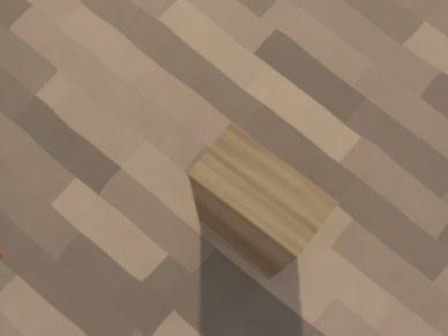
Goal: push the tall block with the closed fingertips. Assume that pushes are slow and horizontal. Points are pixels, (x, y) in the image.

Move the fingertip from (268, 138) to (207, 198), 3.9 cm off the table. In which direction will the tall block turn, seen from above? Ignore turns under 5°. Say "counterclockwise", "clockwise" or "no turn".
counterclockwise
